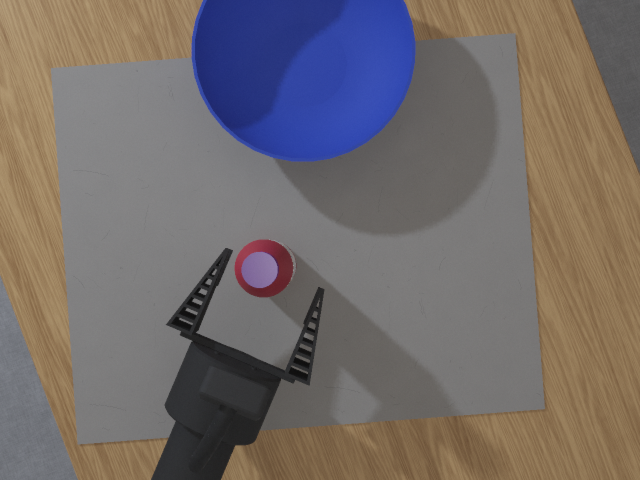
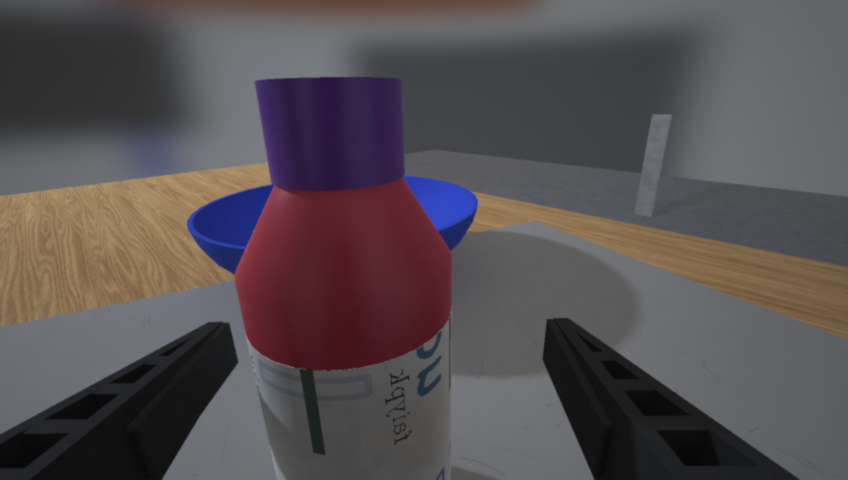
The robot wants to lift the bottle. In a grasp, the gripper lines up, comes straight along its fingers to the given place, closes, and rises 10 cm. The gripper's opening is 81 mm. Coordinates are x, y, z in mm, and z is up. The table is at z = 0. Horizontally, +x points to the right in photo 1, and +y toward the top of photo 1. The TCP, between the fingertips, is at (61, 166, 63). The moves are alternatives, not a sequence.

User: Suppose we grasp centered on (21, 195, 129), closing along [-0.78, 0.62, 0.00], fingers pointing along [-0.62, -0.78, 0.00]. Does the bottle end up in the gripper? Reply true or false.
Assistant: false

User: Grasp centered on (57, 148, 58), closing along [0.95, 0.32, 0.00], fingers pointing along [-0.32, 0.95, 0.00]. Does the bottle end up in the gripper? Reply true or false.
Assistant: false

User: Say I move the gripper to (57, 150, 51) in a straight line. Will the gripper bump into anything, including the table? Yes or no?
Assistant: No

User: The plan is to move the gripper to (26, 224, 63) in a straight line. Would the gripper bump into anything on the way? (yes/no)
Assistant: yes

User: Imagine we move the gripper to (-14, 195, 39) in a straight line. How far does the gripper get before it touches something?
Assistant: About 27 mm
